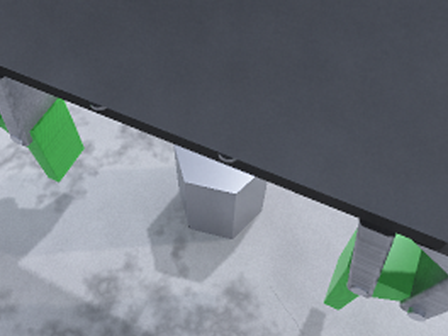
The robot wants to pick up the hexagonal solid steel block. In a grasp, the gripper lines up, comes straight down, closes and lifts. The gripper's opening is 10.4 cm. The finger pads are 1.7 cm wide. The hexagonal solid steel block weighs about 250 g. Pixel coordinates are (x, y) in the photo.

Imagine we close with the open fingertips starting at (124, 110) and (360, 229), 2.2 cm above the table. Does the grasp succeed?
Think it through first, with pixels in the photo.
Way in: clear.
The fingers overlap it by 1.6 cm from their tips.
Width at the pads: 3.3 cm
Once gripped, the pads press on it about 5° from head-on.
Weight: about 250 g
Center of mass: (220, 177), 0.7 cm horizontally from the middle of where it's gripped
The pads can hold that.
Answer: Yes
